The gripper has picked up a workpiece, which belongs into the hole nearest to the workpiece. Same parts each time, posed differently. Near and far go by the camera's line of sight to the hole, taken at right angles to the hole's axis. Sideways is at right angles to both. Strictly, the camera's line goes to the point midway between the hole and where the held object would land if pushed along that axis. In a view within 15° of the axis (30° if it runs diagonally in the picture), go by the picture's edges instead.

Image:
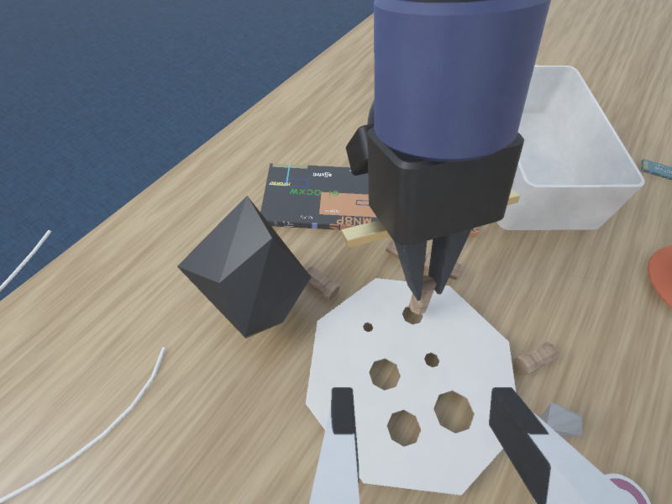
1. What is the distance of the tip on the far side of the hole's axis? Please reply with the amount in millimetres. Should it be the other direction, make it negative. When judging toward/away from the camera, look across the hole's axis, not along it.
2.6
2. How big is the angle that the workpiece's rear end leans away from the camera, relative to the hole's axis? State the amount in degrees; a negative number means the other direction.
9
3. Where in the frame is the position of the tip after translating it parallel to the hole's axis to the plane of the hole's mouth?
(415, 312)
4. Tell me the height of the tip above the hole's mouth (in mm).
10.2

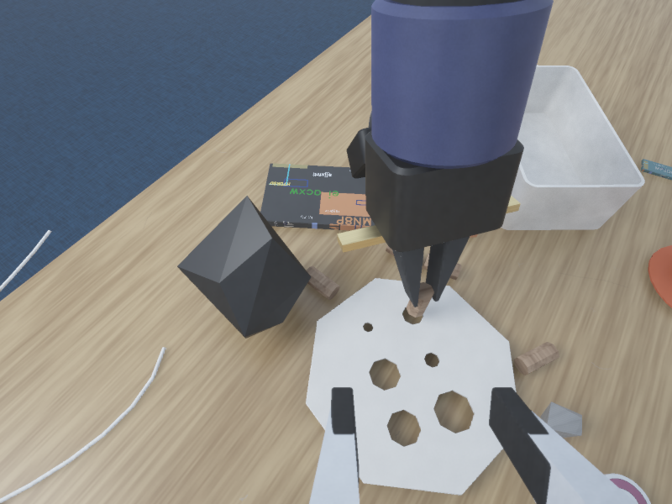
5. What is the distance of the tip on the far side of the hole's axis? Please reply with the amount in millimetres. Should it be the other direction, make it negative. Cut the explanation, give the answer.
0.0
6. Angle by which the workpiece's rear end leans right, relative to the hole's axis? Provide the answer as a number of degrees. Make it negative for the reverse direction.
0
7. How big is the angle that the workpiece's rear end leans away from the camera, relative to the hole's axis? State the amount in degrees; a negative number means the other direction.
0
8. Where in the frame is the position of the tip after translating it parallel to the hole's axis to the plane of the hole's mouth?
(412, 314)
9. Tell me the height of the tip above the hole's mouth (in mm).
10.6

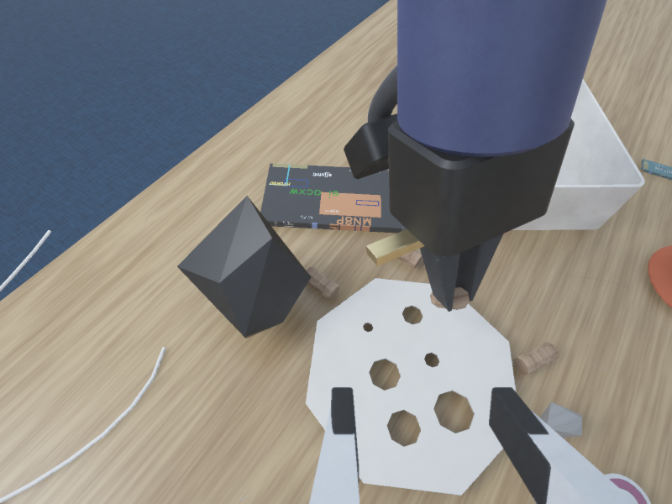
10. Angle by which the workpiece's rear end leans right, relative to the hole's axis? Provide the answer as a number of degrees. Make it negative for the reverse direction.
20
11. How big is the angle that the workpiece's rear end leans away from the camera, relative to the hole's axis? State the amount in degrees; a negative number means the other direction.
-20
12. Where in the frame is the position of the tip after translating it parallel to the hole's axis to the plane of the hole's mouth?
(428, 317)
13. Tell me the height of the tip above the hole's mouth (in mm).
32.9

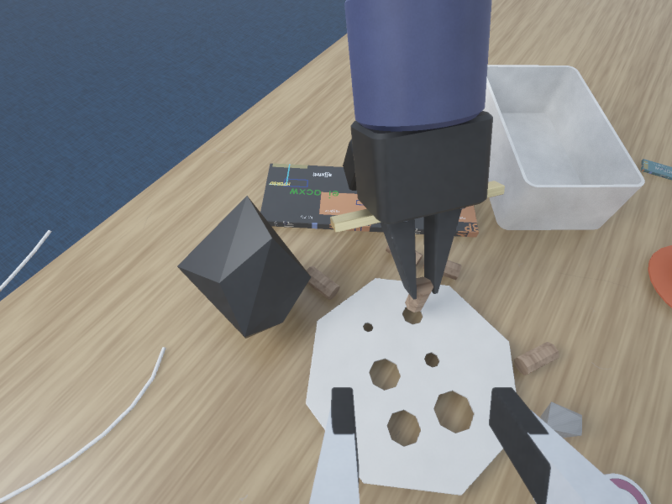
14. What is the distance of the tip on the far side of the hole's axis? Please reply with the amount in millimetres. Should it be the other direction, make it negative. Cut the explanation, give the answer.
2.4
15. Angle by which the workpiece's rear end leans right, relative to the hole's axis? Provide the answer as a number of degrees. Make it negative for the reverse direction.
1
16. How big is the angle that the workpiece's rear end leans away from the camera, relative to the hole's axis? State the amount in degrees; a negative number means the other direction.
1
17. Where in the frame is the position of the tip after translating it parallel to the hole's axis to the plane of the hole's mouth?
(411, 310)
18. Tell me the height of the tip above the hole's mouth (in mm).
12.0

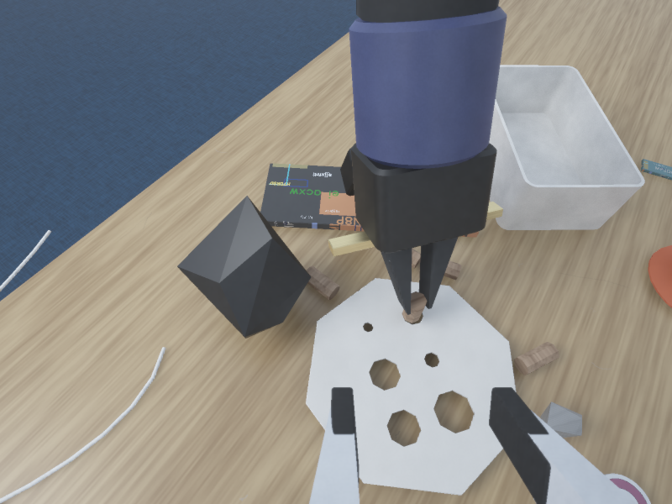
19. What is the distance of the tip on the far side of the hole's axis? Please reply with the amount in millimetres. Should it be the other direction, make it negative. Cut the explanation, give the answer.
-1.1
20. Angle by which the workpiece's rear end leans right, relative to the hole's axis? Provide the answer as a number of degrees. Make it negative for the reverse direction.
-1
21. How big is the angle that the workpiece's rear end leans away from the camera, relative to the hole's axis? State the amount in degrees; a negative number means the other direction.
-6
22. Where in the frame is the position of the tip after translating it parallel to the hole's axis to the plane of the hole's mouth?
(410, 315)
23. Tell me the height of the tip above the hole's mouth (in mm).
2.3

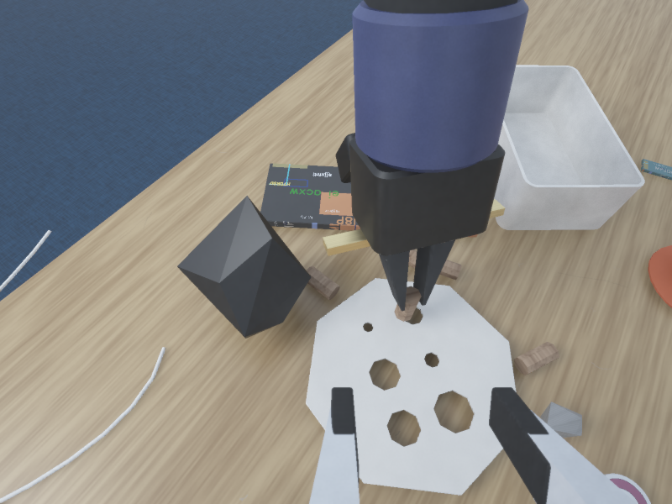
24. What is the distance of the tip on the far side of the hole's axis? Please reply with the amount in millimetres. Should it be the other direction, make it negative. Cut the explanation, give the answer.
-5.7
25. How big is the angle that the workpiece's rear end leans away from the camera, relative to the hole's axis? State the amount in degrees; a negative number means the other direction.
1
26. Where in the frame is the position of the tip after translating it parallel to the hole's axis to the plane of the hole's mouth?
(401, 317)
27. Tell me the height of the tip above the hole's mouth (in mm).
8.1
